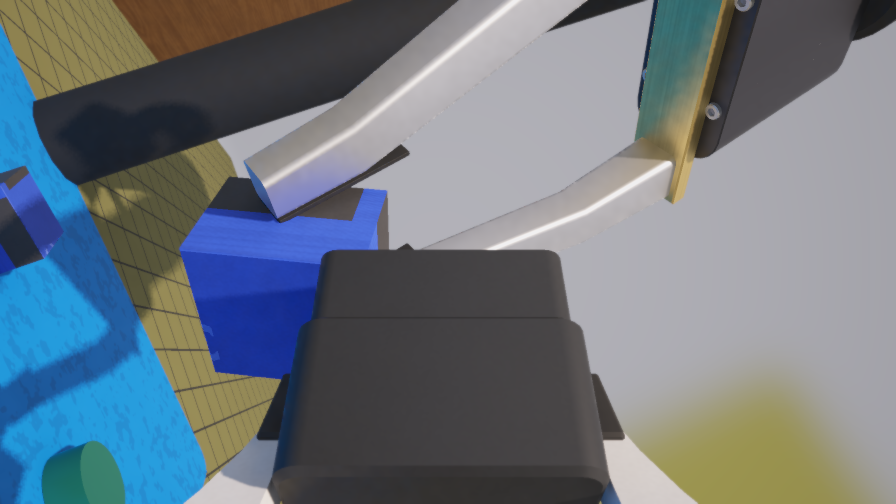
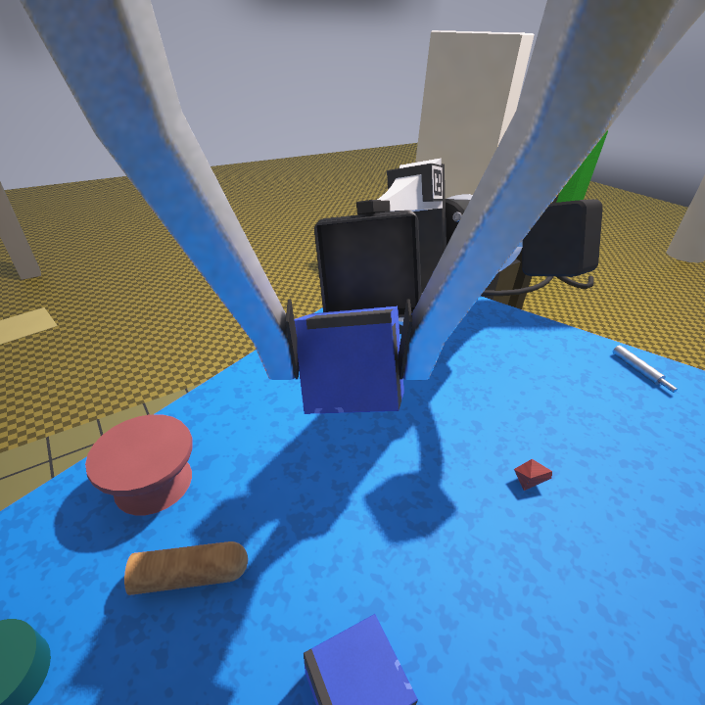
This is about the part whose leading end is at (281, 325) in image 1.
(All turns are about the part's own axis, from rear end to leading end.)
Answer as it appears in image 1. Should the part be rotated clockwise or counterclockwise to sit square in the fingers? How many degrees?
counterclockwise, 5.7 degrees
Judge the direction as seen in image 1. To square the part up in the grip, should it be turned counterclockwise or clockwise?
counterclockwise
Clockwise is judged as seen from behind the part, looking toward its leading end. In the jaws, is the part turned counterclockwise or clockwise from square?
counterclockwise
